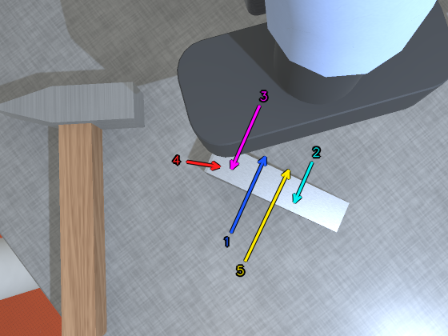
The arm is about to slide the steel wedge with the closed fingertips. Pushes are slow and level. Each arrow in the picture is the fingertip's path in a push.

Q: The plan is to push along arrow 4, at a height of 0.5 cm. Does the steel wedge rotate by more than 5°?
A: No.
